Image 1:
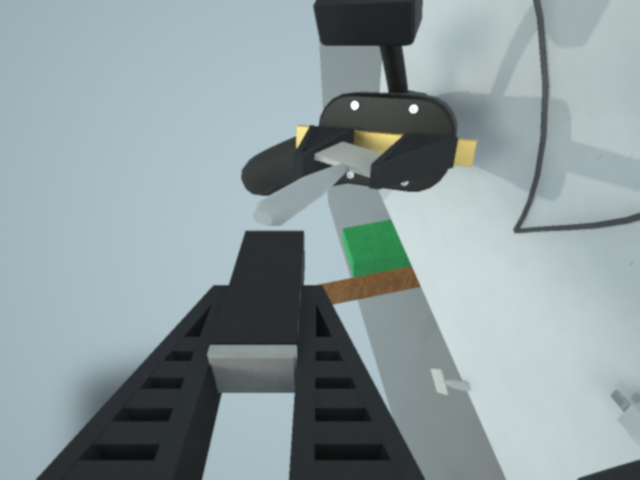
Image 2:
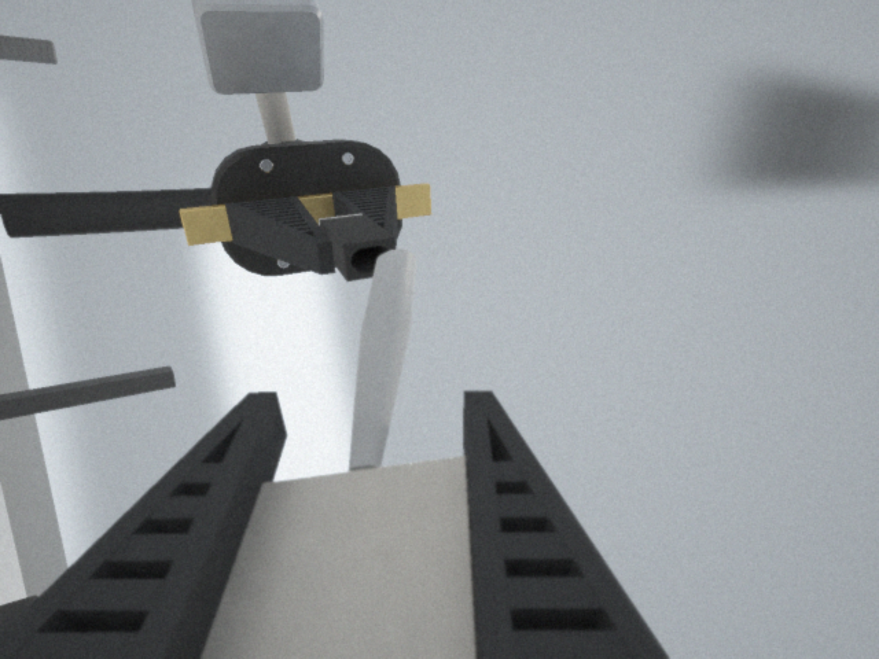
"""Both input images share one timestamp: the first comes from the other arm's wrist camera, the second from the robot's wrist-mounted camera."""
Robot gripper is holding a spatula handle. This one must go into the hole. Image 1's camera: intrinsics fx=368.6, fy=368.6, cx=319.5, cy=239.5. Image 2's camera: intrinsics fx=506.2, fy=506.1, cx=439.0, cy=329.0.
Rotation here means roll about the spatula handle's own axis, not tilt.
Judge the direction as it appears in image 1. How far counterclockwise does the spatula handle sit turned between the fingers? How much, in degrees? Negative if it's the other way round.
-11

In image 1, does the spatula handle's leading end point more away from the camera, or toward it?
toward

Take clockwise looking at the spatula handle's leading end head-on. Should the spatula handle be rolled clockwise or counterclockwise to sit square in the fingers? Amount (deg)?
counterclockwise, 11°

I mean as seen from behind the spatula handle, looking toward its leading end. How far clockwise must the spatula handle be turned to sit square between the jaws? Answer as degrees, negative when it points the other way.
11

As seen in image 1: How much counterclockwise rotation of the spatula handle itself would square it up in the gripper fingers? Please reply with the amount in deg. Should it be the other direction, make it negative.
11
